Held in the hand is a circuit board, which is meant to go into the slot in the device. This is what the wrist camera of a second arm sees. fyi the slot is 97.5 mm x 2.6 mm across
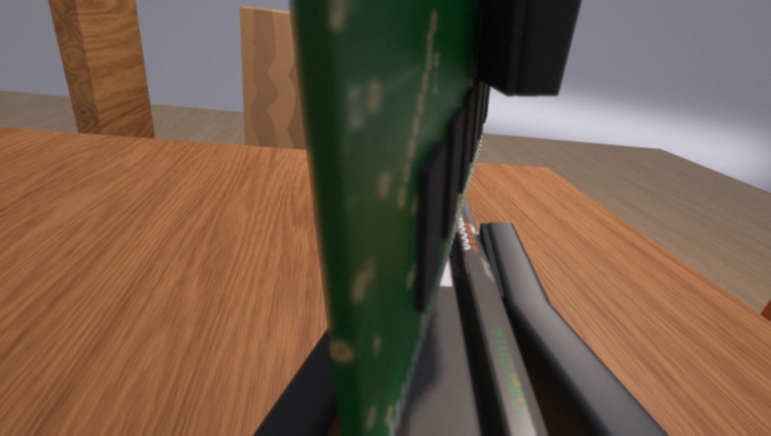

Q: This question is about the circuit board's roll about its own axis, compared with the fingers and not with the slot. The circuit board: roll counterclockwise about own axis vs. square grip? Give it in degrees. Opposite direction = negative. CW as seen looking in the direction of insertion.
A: -14
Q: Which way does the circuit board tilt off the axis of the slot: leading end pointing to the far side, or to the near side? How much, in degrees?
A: 3° to the far side
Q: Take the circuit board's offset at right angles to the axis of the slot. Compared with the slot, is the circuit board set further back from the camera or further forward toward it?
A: Further forward
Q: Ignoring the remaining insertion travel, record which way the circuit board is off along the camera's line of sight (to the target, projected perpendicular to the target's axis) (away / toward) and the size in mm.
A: Toward, 10 mm
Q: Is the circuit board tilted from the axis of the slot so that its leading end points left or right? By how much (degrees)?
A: 1° left
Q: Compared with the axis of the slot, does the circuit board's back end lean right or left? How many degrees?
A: 1° right
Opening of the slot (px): (449, 223)
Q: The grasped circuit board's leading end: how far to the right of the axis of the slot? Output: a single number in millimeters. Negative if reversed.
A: 1
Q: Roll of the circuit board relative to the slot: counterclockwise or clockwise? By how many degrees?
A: 14° clockwise
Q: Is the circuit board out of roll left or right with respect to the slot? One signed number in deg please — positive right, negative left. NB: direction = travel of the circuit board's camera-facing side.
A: -14
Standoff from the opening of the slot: 4 mm
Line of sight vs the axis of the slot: 64°
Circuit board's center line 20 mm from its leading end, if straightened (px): (459, 118)
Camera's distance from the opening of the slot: 8.3 cm
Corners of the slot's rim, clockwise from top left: (431, 157), (440, 157), (506, 430), (480, 429)
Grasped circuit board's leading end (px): (452, 229)
